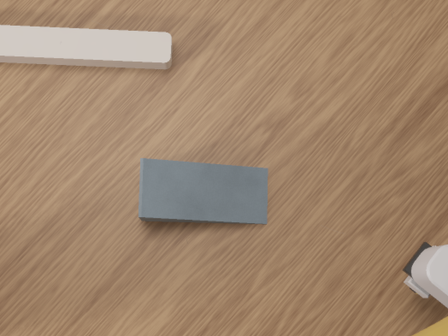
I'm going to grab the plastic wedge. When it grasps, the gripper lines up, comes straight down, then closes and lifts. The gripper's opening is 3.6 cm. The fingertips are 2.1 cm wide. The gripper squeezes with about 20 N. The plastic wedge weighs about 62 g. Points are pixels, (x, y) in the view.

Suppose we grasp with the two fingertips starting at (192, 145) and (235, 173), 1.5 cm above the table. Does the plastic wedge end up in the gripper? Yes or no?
No
